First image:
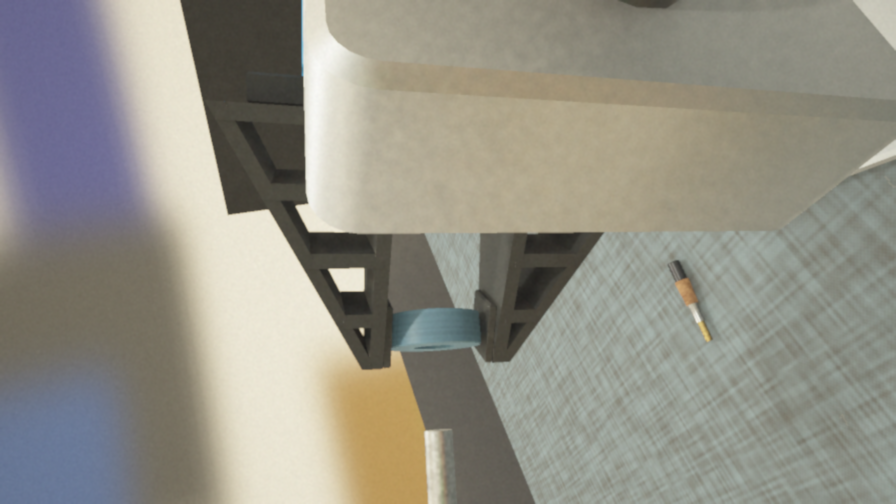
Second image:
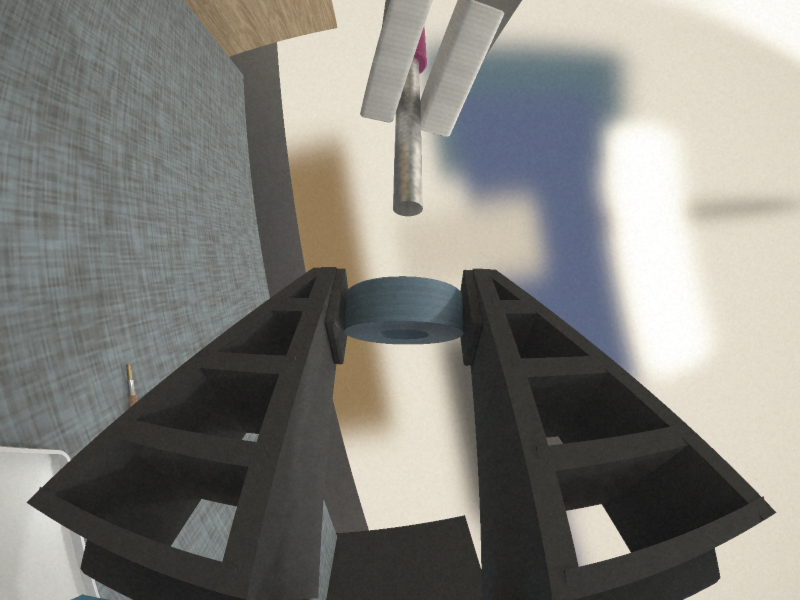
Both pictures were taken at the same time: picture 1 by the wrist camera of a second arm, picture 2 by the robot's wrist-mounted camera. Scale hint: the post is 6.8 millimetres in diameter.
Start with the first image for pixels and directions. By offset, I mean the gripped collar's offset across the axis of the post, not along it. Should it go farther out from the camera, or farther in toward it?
Farther in toward the camera, 1.6 mm.

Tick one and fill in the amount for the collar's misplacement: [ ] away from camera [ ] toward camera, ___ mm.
Away from camera, 1.6 mm
